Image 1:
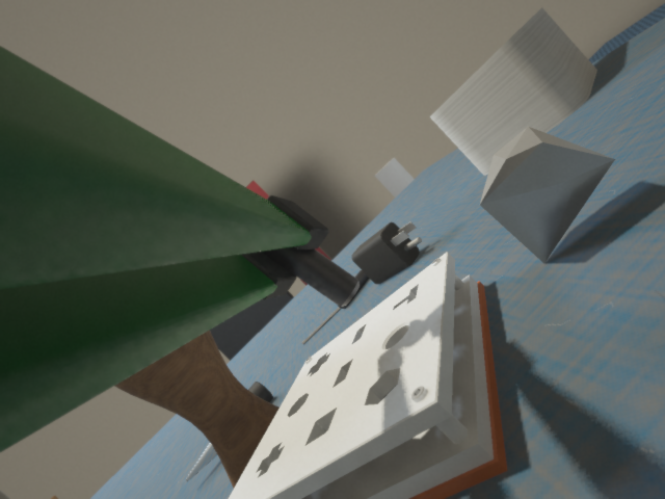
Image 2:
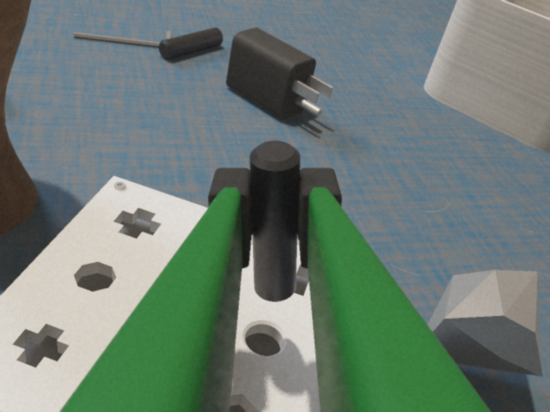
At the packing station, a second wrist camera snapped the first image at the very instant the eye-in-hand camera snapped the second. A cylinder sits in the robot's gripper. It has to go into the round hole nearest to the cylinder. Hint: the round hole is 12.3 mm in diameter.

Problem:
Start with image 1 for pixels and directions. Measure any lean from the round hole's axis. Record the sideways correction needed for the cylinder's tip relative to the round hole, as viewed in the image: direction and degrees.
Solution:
Left, 11°

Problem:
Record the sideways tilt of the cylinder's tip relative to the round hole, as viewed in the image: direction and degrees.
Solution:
Right, 11°

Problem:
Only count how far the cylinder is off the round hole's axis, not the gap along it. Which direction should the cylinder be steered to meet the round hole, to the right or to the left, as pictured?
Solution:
It should be steered to the right.

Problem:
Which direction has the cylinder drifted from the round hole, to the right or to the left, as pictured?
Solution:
It has drifted to the left.

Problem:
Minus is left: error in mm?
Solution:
-1 mm

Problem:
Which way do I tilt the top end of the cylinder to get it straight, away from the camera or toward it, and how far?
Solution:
Toward the camera, 2 degrees
